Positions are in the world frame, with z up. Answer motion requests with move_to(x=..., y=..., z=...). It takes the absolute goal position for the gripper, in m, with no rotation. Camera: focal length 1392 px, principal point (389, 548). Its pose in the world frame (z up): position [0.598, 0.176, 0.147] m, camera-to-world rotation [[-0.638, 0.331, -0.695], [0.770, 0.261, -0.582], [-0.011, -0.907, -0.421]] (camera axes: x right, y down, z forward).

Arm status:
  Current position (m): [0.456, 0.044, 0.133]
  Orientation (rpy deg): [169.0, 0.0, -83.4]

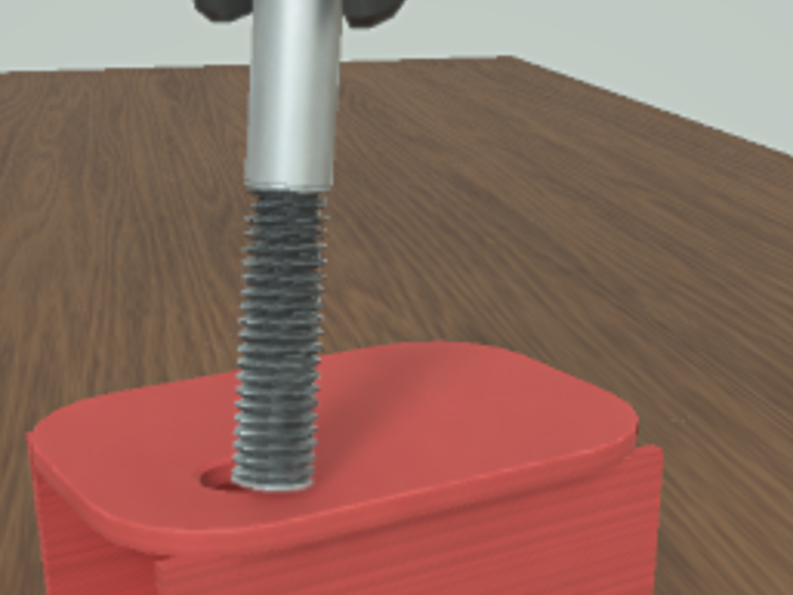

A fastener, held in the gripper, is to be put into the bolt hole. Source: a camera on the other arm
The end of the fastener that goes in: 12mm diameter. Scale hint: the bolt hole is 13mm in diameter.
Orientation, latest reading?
[169.0, 0.0, -83.4]
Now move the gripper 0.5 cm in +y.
move_to(x=0.456, y=0.049, z=0.133)
